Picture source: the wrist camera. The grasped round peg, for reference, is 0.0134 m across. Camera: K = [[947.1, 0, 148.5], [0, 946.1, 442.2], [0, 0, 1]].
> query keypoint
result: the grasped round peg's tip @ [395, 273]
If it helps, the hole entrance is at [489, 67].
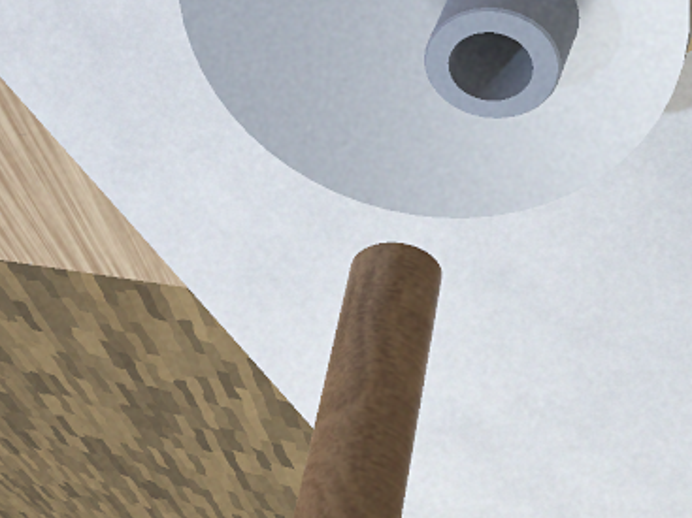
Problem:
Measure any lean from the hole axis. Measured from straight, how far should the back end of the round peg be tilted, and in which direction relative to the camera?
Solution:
4°, away from the camera
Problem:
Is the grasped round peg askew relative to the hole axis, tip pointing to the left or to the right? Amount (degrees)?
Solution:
Left, 9°
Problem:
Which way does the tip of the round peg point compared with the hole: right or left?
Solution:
Left
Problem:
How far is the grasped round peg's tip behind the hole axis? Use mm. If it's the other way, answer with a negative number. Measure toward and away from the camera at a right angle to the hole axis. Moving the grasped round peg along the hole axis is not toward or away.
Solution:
0.5
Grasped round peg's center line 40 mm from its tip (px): [348, 509]
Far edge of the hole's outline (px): [476, 98]
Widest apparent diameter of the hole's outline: 85 px
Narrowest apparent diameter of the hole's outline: 68 px
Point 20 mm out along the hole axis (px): [453, 154]
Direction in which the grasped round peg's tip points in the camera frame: [0.27, -0.85, 0.45]
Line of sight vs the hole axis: 42°
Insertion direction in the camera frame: [0.42, -0.83, 0.36]
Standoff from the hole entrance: 44.6 mm
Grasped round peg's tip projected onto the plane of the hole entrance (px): [482, 67]
